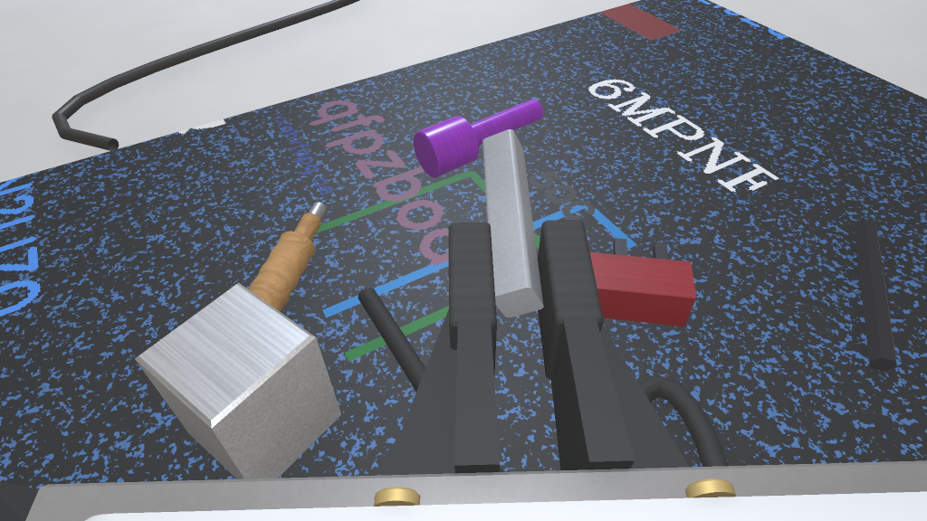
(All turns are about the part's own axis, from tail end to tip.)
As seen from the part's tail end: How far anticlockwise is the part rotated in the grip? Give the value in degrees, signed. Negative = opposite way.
24.4
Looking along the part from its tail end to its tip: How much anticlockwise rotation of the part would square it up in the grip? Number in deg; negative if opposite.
-24.4
